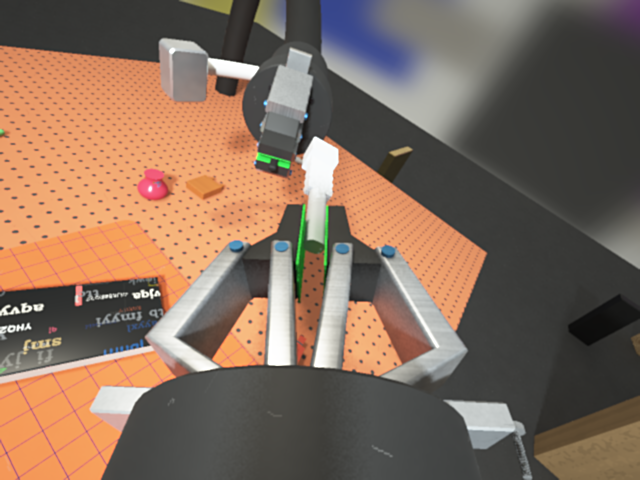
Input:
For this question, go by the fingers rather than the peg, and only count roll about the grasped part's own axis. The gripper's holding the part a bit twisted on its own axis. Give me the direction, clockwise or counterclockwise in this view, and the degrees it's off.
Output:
Clockwise, 29°
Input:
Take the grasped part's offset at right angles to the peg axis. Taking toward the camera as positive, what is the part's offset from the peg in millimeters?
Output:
19.3 mm
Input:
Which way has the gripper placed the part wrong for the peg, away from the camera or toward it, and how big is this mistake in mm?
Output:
Toward the camera, 19.3 mm.
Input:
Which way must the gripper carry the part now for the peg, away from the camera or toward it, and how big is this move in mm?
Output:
Away from the camera, 19.3 mm.
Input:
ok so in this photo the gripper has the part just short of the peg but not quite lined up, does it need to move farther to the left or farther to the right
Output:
farther to the left
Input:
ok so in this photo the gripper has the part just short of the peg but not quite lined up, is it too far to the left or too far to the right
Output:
too far to the right
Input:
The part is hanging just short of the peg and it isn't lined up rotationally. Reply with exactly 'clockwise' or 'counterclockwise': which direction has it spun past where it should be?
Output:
clockwise
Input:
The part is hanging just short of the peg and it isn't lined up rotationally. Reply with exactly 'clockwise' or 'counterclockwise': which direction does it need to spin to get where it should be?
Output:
counterclockwise
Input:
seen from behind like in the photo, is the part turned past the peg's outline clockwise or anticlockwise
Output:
clockwise
